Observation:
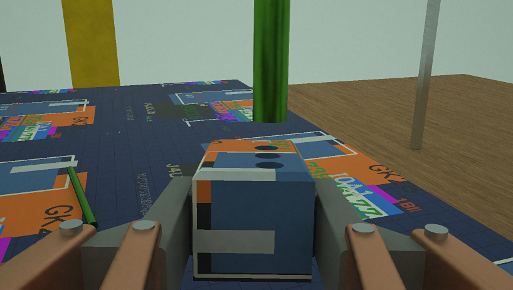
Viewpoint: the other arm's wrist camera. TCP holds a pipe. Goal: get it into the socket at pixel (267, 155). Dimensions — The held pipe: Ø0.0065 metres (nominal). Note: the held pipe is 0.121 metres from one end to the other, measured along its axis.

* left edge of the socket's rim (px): [254, 155]
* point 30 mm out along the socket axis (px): [269, 52]

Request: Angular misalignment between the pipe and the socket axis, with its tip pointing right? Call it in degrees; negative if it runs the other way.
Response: 0.0

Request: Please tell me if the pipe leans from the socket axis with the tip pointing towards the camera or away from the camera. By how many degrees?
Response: 0.0°
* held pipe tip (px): [269, 120]

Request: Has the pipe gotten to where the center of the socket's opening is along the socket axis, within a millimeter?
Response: no
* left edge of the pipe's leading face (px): [252, 120]
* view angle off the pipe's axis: 82.2°
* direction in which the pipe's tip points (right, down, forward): [-0.01, 0.98, 0.18]

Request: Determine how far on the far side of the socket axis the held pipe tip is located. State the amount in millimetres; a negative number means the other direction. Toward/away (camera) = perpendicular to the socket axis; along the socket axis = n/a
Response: -44

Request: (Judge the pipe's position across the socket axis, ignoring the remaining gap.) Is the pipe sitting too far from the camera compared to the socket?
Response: No
